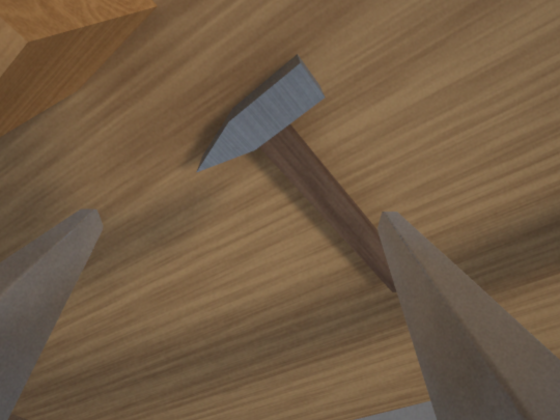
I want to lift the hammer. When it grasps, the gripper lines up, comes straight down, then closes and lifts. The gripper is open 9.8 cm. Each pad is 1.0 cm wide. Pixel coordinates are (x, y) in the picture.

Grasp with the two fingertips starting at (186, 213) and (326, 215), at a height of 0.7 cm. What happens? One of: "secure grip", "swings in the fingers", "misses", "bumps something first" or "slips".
bumps something first
